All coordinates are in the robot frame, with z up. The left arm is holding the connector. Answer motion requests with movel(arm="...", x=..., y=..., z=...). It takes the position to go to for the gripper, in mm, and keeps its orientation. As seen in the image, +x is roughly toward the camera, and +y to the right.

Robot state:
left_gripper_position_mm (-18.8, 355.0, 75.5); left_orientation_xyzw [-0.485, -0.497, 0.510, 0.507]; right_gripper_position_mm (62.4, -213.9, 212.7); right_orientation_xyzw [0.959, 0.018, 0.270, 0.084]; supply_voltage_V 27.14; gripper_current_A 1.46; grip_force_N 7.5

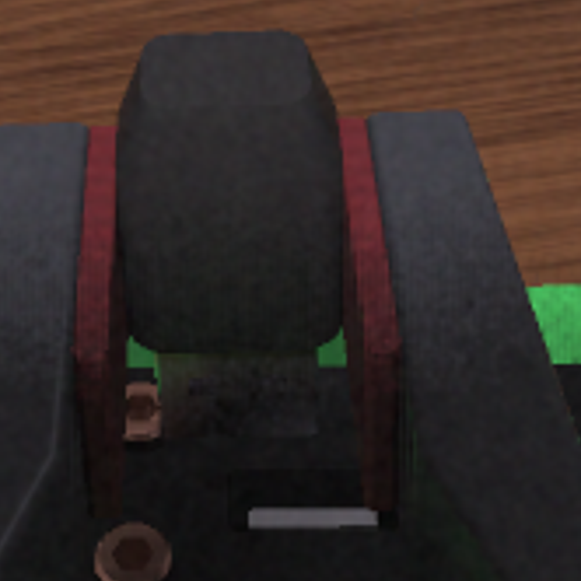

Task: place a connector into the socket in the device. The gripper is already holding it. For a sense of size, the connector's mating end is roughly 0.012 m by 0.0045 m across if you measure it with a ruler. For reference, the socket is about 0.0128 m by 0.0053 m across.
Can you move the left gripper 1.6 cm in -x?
movel(arm="left", x=-34.8, y=355.0, z=75.5)

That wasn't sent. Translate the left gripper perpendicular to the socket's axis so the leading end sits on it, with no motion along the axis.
movel(arm="left", x=-15.1, y=360.4, z=75.5)
